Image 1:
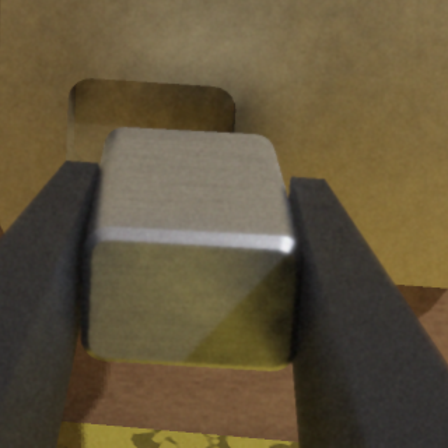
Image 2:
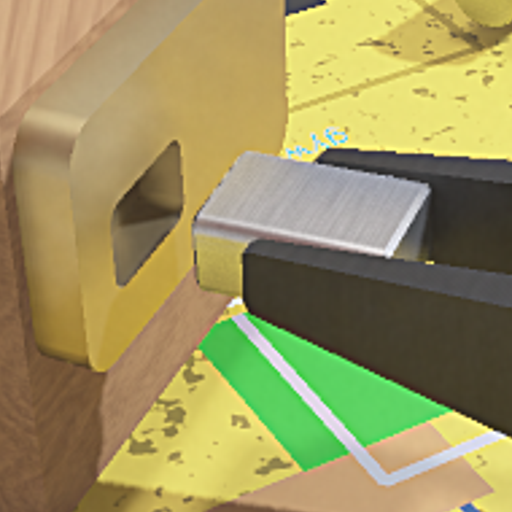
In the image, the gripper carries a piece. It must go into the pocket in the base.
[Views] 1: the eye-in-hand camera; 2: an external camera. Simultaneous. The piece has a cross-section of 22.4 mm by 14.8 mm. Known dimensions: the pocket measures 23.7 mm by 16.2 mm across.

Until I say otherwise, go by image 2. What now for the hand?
Swing the piece's rear end 2° toward the bottom of the picture, pivoting on its leading end. Shift the piece 2 mm toward the bottom of the picture and 6 mm to the near side. Then push it straight in.
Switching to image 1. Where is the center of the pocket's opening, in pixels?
(149, 136)
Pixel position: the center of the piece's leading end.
(187, 181)
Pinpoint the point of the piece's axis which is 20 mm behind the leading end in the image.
(189, 249)
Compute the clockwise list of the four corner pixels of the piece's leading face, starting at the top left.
(112, 131), (267, 139), (261, 231), (108, 222)
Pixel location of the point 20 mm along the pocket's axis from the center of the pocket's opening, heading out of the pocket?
(139, 195)
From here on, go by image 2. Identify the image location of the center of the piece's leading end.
(220, 218)
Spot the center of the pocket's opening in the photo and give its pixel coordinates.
(148, 213)
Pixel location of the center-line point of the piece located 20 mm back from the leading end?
(337, 241)
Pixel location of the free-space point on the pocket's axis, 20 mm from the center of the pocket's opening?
(263, 241)
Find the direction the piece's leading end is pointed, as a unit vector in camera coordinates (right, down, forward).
[-0.93, -0.18, 0.33]
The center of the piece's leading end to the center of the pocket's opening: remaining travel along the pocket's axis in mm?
10 mm
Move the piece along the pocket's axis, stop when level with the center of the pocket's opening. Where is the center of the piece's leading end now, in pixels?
(166, 205)
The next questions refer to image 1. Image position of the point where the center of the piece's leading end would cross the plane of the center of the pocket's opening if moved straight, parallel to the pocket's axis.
(189, 154)
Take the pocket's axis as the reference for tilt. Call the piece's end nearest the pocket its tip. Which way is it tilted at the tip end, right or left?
left
